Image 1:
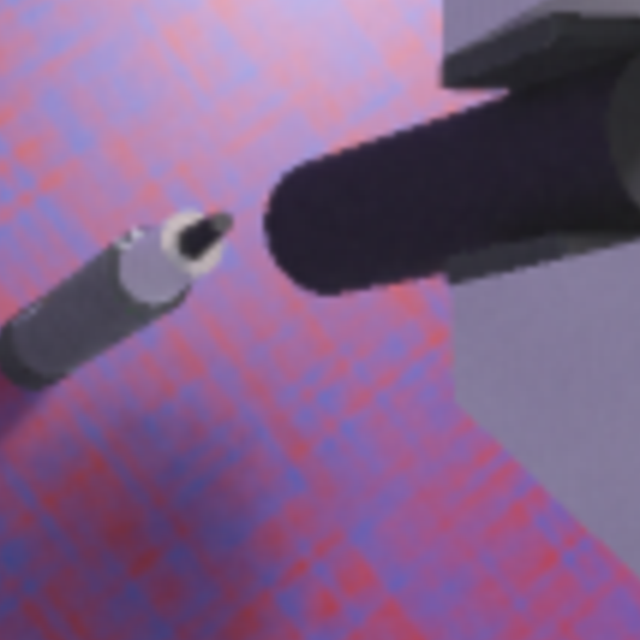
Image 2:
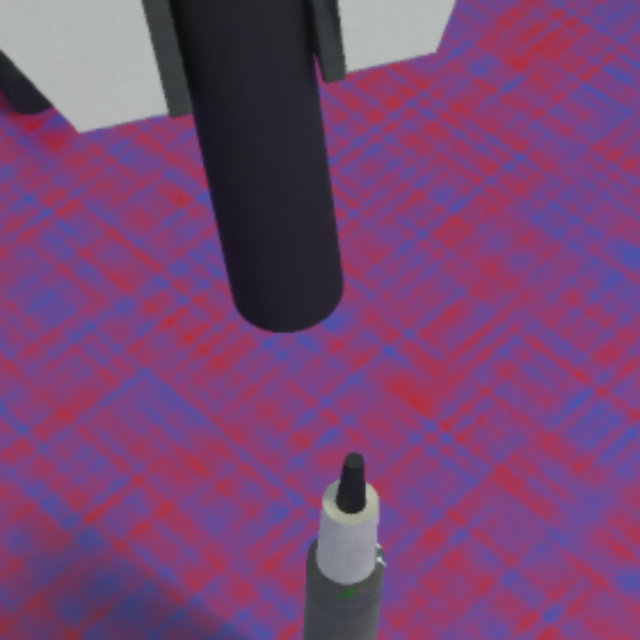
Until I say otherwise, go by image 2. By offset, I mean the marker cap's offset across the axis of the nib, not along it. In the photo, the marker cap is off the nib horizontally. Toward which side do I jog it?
The right side

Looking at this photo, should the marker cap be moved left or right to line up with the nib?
It should be moved right.

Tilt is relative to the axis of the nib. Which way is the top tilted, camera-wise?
Toward the camera.

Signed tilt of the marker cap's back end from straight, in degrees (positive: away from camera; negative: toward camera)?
-3°

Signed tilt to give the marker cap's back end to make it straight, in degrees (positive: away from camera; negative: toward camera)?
+3°

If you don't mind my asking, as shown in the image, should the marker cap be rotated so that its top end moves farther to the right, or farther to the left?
Its top end should move 7° farther to the right.

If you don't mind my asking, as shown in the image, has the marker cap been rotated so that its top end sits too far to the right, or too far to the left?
Its top end sits 7° too far to the left.

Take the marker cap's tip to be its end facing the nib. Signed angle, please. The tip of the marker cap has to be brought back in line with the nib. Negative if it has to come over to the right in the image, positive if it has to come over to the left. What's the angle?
7°
